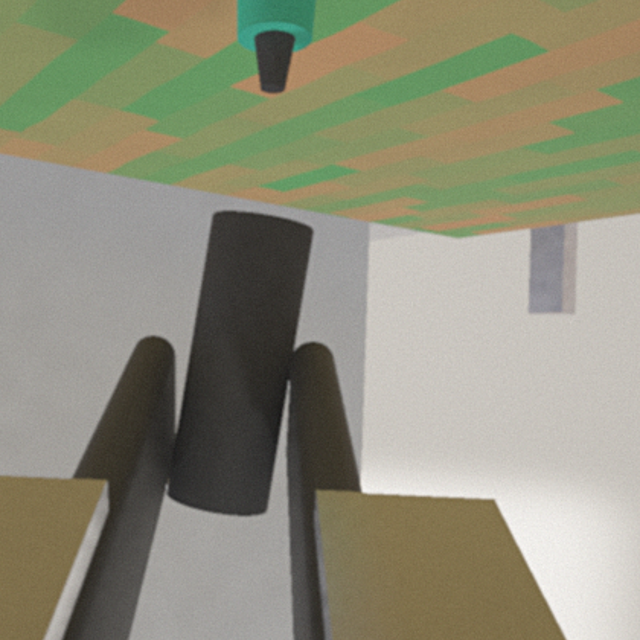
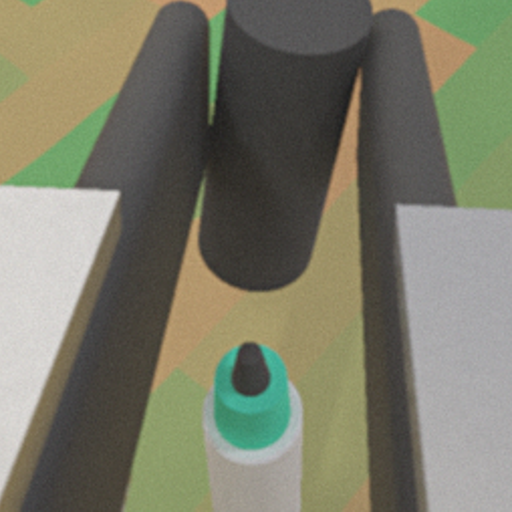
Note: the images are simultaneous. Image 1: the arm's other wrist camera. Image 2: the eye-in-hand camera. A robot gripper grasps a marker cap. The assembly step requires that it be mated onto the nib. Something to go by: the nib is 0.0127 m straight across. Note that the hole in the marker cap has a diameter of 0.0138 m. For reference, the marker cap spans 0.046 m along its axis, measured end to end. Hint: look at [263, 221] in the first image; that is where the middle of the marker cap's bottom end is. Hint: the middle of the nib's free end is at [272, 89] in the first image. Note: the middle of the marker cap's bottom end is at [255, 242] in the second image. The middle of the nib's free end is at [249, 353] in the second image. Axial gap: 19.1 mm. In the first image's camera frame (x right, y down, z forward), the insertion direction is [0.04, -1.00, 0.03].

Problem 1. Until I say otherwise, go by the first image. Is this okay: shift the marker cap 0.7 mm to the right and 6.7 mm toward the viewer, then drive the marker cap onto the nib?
No. Swing the marker cap's back end 7.3° to the right, pivoting on its leading end. Then make that move, and push it straight on.
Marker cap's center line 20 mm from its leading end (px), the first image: [242, 344]
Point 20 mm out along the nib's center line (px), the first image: [267, 219]
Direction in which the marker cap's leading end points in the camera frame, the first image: [0.16, -0.99, -0.01]
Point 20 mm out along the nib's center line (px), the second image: [246, 280]
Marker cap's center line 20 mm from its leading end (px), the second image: [272, 151]
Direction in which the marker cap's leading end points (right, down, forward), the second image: [-0.12, 0.75, 0.65]
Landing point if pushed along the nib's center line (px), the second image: [257, 312]
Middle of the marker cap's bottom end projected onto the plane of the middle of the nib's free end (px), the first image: [267, 104]

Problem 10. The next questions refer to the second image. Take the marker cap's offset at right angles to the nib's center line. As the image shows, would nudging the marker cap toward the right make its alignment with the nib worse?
Yes

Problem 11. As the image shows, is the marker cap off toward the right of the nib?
Yes
